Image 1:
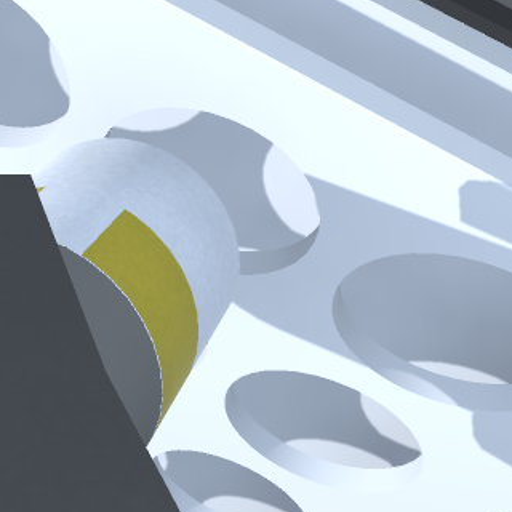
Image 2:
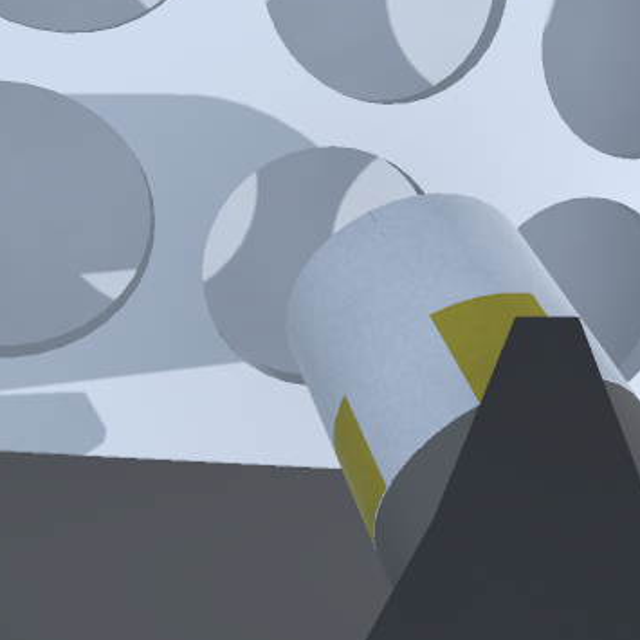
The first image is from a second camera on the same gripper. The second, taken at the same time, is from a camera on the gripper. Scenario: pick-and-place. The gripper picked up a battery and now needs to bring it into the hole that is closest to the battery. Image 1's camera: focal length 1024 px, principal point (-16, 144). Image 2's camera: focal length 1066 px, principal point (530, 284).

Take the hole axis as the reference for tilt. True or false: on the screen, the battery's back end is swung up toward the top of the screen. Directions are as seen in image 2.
False
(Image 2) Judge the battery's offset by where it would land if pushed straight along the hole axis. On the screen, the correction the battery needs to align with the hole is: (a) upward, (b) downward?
(a) upward
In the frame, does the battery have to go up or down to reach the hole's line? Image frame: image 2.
It has to go up in the frame.
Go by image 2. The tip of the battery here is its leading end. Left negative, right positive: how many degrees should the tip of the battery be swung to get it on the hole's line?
2°
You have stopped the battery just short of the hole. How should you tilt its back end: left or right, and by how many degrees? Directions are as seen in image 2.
Left, 2°
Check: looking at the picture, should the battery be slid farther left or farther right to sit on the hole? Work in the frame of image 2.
Farther left
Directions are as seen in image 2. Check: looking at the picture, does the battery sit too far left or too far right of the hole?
Too far right
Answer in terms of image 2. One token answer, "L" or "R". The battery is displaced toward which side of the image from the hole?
R
